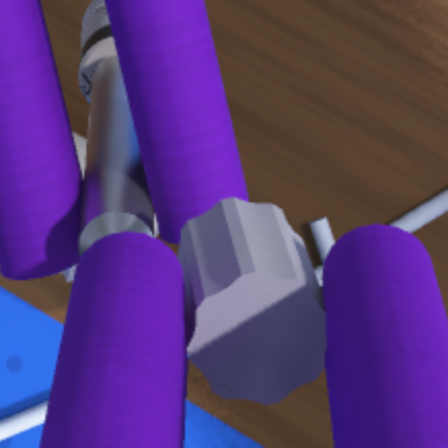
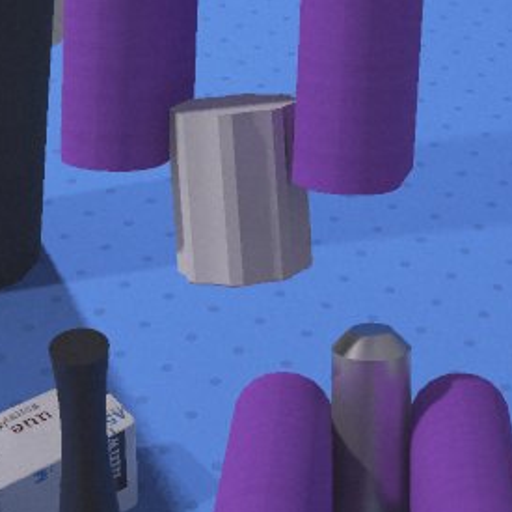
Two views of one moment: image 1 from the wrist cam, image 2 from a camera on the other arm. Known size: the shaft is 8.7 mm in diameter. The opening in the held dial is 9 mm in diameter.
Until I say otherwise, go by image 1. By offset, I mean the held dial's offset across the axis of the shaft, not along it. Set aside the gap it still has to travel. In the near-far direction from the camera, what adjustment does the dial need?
Move it farther from the camera.

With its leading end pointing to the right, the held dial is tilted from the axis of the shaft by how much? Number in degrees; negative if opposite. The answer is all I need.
-4

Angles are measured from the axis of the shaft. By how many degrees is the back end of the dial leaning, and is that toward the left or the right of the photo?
4°, toward the right.

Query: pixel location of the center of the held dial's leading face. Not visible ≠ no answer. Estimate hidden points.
(238, 257)

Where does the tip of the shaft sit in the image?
(116, 254)

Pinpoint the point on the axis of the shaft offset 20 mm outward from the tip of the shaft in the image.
(114, 341)

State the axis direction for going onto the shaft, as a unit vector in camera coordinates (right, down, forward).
[-0.04, -0.23, 0.97]

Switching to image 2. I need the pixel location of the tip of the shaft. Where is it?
(371, 329)

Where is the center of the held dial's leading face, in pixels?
(245, 269)

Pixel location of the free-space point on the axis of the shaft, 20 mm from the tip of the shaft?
(371, 148)

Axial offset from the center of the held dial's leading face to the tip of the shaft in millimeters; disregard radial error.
6.5 mm

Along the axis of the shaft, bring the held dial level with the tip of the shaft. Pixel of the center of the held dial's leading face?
(246, 327)

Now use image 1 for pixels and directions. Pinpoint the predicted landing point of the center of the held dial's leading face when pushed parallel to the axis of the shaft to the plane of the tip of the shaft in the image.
(234, 231)
